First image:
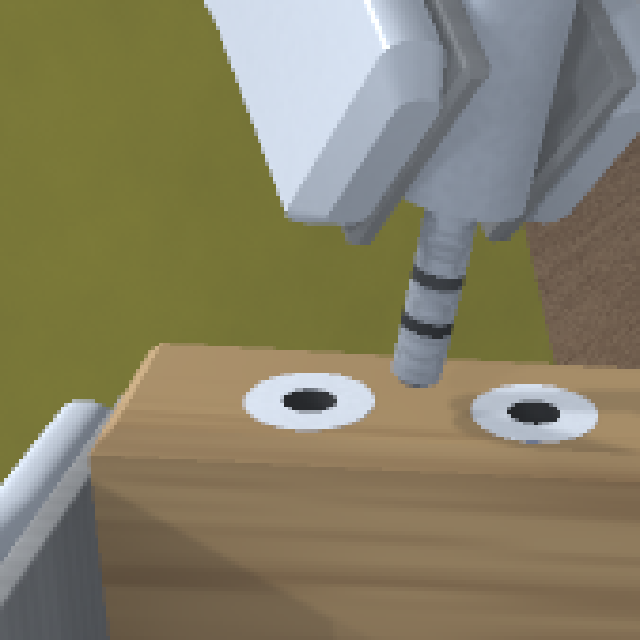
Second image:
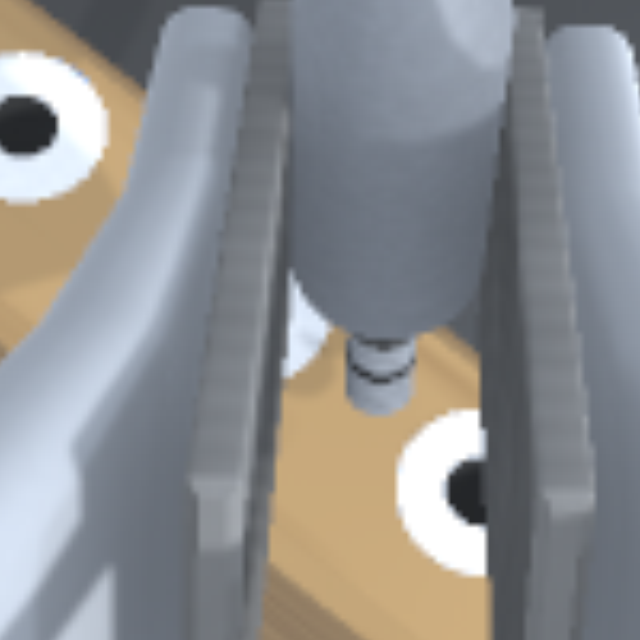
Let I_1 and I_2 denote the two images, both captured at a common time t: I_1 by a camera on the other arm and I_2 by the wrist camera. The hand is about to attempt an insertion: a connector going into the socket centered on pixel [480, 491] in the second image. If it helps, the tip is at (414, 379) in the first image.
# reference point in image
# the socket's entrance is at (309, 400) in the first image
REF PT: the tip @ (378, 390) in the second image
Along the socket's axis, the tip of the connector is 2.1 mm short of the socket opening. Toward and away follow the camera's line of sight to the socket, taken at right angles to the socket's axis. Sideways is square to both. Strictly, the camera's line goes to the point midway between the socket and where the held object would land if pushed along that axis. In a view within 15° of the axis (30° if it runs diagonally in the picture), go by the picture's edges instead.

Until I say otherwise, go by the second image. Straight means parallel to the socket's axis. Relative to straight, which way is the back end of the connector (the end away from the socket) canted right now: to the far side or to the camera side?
Far side
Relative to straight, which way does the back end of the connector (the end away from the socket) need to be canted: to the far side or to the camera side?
Camera side
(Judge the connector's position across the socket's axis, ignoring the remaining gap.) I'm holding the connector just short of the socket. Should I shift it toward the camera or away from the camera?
I should shift it toward the camera.
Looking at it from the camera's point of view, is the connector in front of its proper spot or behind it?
behind
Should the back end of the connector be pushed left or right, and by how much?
Right, 10°
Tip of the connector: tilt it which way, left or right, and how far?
10° to the left
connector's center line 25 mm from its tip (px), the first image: (493, 27)
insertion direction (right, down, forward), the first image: [-0.07, 0.87, 0.49]
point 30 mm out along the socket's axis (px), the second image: (629, 265)
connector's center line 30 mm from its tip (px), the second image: (399, 62)
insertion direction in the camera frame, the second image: [-0.22, 0.47, 0.86]
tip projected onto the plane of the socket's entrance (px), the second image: (371, 404)
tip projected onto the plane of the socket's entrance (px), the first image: (414, 406)
